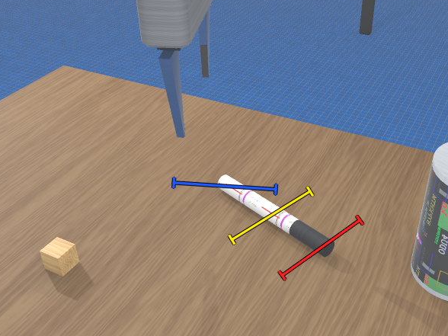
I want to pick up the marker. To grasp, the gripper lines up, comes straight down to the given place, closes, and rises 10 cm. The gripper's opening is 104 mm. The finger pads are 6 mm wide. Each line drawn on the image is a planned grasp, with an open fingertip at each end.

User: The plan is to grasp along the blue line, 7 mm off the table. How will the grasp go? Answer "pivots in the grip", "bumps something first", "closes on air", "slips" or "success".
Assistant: slips
